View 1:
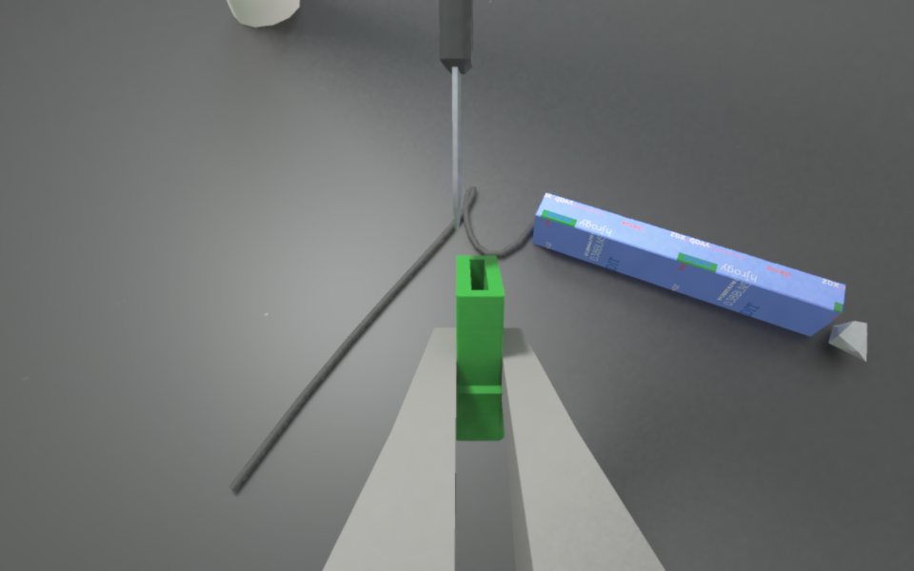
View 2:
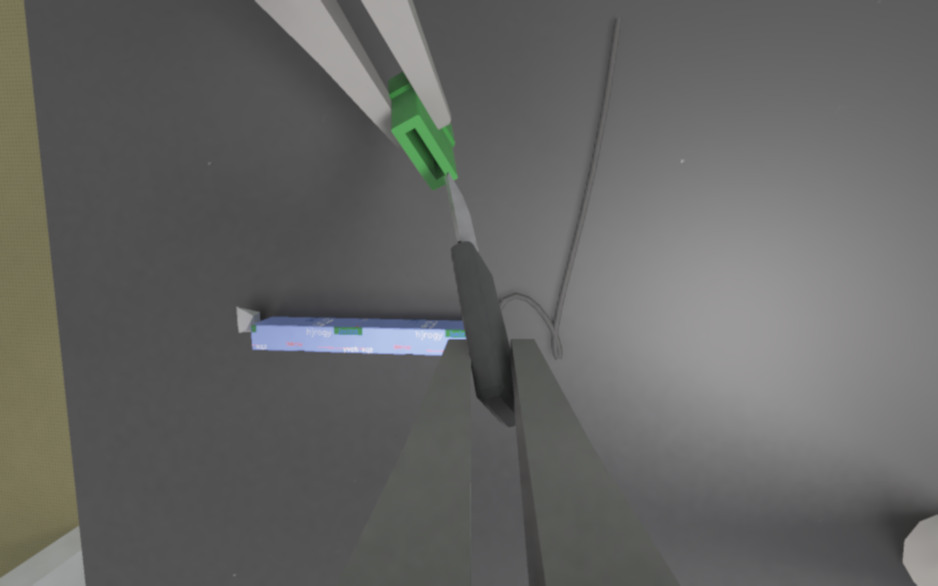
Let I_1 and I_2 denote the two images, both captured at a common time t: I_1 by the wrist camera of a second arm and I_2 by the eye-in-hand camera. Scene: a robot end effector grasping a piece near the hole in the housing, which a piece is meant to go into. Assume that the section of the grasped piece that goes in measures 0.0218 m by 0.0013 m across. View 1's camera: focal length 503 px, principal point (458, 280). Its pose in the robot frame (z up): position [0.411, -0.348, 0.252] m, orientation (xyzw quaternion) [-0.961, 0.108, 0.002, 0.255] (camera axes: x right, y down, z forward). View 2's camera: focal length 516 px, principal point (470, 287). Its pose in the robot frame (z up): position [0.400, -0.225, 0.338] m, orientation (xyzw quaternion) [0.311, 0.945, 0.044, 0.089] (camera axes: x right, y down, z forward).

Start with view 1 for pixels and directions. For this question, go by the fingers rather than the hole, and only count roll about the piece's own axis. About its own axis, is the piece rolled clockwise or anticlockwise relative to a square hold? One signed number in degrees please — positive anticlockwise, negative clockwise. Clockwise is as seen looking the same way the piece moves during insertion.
23
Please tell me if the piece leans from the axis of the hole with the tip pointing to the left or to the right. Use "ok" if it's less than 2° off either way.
ok
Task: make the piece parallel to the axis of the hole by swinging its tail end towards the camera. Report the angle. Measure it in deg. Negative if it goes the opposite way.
4
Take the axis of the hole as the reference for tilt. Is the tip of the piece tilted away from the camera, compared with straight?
No
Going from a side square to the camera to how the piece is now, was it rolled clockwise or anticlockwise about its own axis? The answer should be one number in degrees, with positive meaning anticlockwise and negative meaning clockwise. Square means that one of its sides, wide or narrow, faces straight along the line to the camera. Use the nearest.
-3
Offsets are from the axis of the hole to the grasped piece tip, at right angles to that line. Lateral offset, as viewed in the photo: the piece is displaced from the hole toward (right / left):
Left
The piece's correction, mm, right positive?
6.4 mm
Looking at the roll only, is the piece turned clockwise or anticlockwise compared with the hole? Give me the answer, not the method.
Clockwise
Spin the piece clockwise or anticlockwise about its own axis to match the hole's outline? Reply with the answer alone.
Anticlockwise
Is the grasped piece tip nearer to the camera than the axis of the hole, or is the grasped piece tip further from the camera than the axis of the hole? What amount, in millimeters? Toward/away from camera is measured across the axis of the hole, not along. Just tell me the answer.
Further, 12.1 mm
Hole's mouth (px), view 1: (478, 273)
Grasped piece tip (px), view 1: (457, 226)
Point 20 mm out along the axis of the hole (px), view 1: (479, 207)
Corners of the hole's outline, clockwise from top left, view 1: (469, 259), (484, 259), (488, 290), (471, 290)
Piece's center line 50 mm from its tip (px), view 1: (456, 50)
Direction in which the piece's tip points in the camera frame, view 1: [0.00, 0.95, 0.30]
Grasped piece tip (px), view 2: (455, 184)
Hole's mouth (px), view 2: (425, 154)
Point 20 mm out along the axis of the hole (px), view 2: (428, 181)
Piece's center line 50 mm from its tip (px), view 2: (473, 271)
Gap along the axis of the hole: 11.0 mm
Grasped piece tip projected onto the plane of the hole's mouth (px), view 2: (452, 170)
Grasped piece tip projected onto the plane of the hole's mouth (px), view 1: (457, 259)
